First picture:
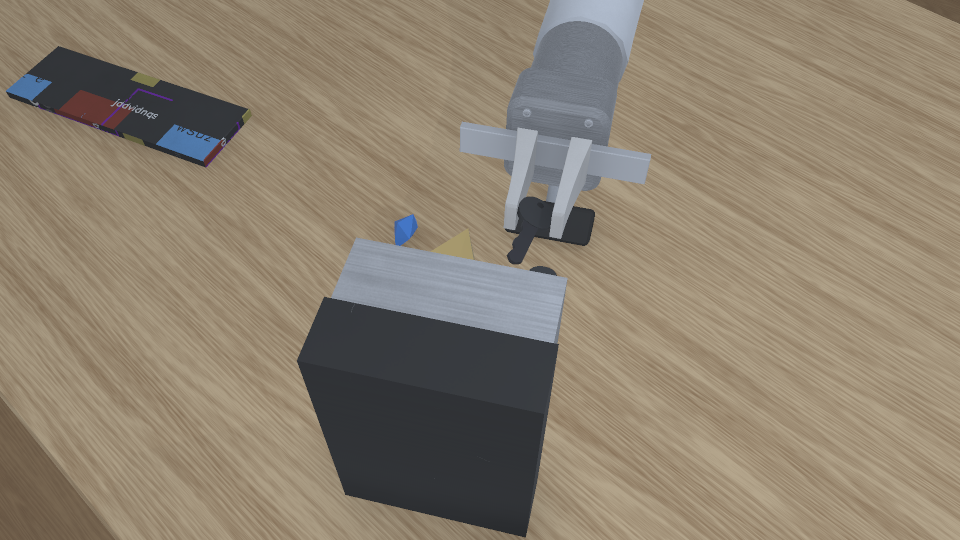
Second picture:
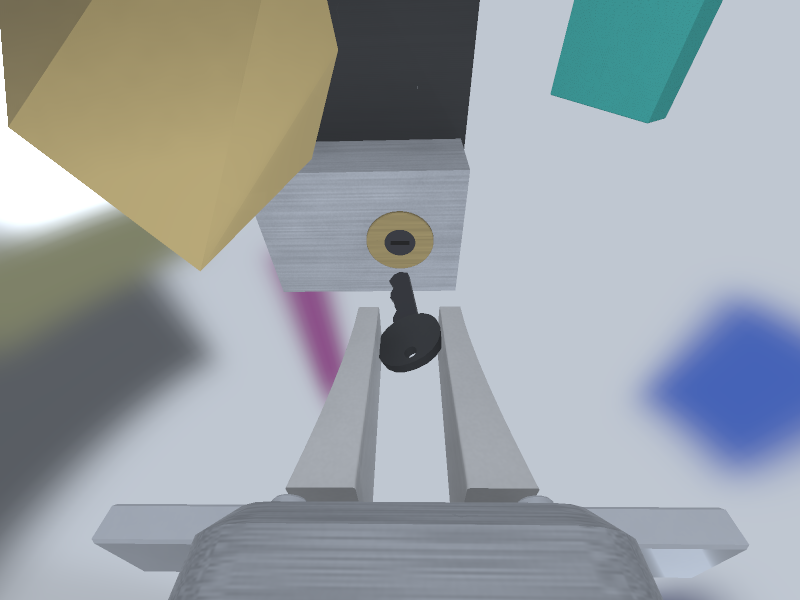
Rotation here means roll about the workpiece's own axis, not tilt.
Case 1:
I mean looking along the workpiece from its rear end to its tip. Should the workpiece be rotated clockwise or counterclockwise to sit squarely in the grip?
clockwise
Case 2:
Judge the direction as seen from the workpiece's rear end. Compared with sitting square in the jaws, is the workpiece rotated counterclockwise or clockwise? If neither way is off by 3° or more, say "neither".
counterclockwise
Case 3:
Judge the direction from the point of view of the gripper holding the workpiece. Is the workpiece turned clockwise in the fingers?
no
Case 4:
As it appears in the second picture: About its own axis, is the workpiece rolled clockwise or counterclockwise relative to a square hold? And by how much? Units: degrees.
23.2° counterclockwise
